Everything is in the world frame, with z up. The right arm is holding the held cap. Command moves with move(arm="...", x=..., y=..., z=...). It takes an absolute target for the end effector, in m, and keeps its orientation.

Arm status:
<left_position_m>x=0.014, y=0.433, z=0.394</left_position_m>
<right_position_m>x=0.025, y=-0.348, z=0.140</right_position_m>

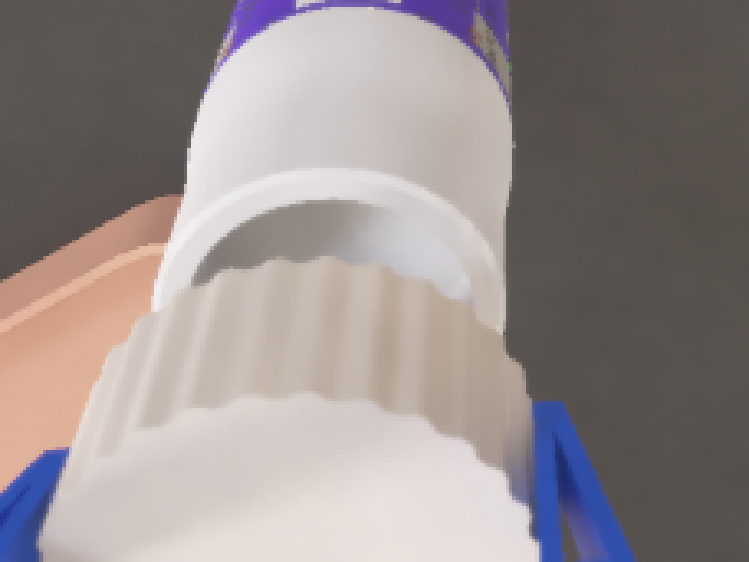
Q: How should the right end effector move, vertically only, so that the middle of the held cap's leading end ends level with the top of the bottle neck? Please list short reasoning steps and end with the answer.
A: Now at x=0.025, y=-0.348, z=0.140
Move by x=0.000, y=0.000, z=-0.016
x: 0.025 + 0.000 = 0.025
y: -0.348 + 0.000 = -0.348
z: 0.140 - 0.016 = 0.124
Answer: move(arm="right", x=0.025, y=-0.348, z=0.124)
